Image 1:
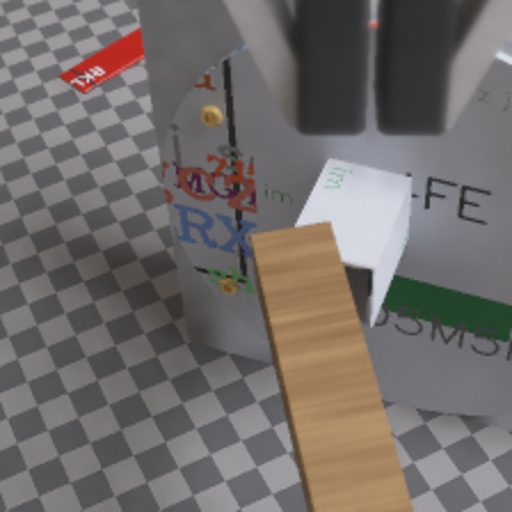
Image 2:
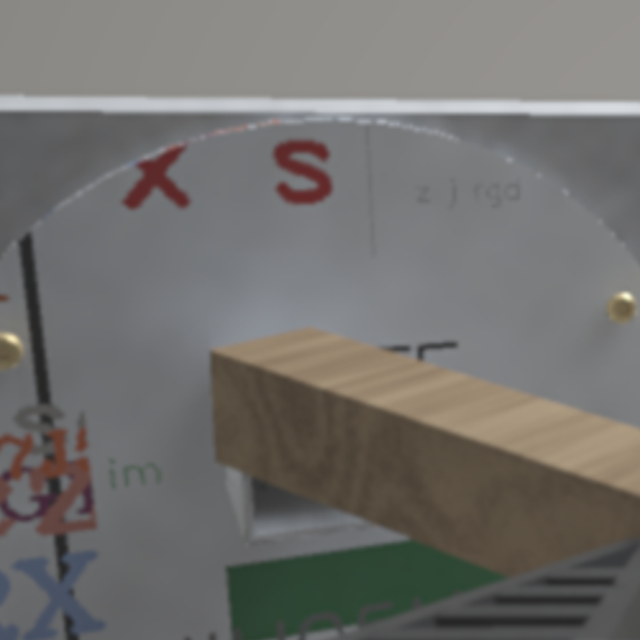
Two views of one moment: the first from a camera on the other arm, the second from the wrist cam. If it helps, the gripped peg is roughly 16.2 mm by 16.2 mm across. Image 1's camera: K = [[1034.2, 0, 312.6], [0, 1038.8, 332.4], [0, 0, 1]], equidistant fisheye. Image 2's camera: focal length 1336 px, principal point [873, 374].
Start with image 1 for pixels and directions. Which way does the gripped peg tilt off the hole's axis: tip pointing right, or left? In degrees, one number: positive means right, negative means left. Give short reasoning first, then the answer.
Tip at [291, 252]
50 mm back along its center line: [347, 469]
If it were straight, that would be at [195, 450]
The difference has a component of 146.2 px right
At about 5.6 px/mm, that's 146.2 / 5.6 = 26.1 mm
Its rear end leans asin(26.1 / 50) = 31° that way, so its tip points left
So: -31
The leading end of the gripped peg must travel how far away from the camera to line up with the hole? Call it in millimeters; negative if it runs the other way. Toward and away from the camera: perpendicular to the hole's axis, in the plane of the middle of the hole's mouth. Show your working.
Image 1: tip at [291, 252], hole at [329, 288]
Image 2: tip at [263, 392], hole at [314, 472]
Let g be the gap along the axis, d the offset away from image 1's camera, and s the offset to the right in image 1
s ≈ -10.4 mm
In image 1 it looks -3.5 mm out along the axis: 0.79 g + 0.62 d + 0.02 s = -3.5
In image 2 it looks -1.1 mm across the axis (right is positive): -0.61 d + 0.8 s = -1.1
Solving: g = 5.1 mm, d = -11.8 mm
So: 11.8
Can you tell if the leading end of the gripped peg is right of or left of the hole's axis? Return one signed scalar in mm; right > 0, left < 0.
-10.4
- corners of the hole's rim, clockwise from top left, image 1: [291, 251], [368, 271], [366, 323], [292, 303]
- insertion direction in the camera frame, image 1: [0.33, -0.74, 0.58]
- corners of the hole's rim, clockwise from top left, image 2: [246, 423], [372, 410], [378, 518], [255, 535]
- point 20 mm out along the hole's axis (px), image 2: [336, 515]
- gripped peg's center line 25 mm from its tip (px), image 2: [391, 437]
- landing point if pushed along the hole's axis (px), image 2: [259, 384]
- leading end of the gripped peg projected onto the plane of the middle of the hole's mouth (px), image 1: [300, 235]
